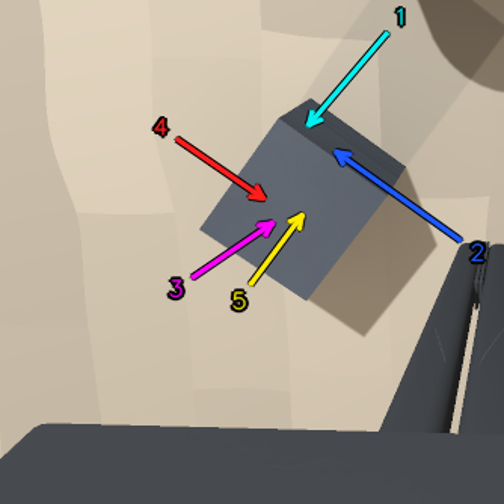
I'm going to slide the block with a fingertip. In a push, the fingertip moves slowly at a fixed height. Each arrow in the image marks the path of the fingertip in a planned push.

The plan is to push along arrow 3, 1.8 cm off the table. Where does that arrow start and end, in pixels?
From (193, 277) to (272, 223)

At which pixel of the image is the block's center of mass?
(308, 196)

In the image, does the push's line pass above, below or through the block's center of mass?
Through it

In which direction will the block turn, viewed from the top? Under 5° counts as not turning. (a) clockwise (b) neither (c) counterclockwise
b
